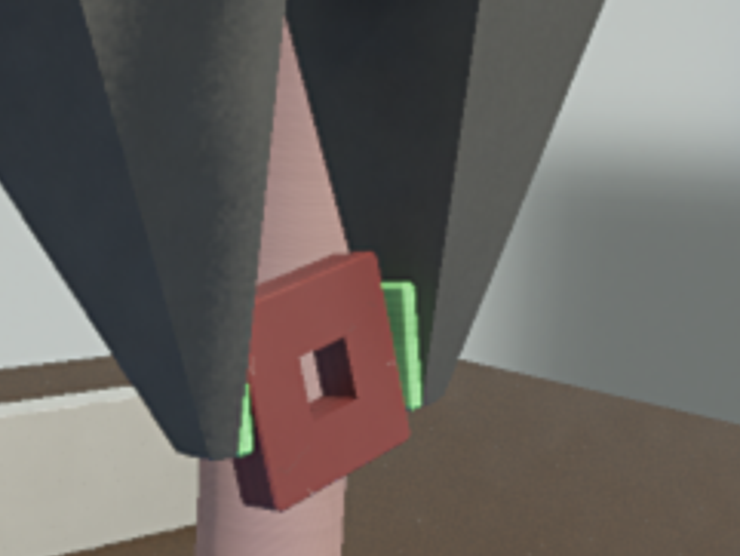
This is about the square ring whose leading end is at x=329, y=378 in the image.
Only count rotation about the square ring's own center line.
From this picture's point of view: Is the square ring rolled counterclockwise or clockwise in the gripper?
Counterclockwise
